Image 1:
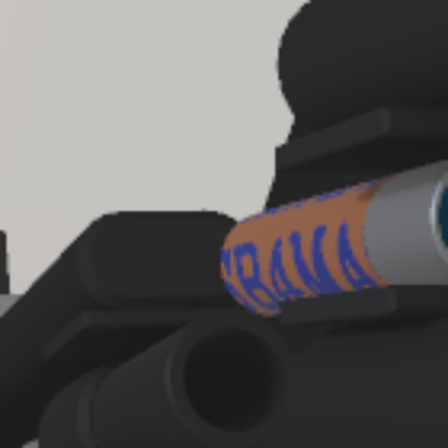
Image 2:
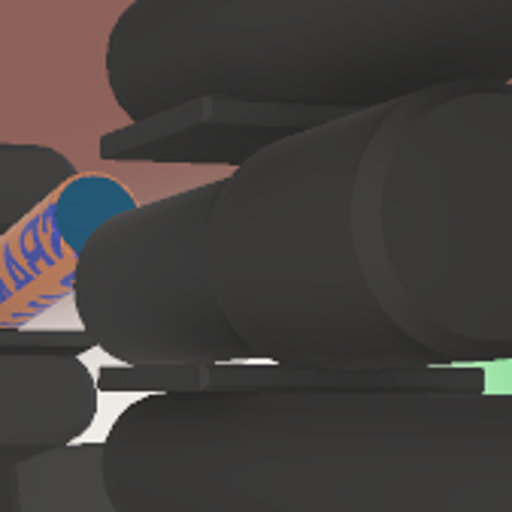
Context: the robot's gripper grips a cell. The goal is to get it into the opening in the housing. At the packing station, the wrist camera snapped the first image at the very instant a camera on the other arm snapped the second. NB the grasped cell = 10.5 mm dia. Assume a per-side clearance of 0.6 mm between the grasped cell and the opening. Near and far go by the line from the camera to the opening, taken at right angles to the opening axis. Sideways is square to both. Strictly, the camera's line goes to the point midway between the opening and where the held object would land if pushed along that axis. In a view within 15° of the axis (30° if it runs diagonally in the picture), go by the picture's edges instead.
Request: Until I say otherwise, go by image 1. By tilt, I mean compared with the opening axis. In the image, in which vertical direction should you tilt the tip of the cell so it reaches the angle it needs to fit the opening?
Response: Down

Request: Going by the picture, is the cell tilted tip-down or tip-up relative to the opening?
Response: tip-up

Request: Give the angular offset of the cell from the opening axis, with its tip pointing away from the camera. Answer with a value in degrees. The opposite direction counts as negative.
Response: 5

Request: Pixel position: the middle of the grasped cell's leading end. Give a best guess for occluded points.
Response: (268, 263)

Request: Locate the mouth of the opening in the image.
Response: (234, 379)

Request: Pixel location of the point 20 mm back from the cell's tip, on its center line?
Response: (355, 246)

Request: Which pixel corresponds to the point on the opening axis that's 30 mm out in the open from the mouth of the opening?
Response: (352, 323)

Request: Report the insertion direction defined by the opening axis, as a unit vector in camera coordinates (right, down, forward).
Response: [-0.19, 0.17, 0.97]

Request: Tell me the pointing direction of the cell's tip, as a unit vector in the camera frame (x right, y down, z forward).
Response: [-0.19, 0.01, 0.98]

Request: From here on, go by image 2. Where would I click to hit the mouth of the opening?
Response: (147, 287)

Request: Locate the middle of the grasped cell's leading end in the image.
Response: (97, 216)

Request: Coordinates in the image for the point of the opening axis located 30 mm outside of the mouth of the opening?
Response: (36, 310)

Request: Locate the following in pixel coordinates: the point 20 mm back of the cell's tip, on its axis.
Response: (33, 266)

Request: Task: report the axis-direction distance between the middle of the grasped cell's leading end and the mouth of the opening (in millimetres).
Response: 16.0

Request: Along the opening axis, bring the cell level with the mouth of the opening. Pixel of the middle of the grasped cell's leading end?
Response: (163, 194)

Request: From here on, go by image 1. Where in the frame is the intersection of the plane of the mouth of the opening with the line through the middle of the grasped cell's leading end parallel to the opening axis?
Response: (212, 298)

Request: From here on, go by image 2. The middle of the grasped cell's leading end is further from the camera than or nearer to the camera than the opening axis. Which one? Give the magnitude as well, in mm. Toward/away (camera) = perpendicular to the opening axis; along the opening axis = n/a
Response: 4.1 mm further
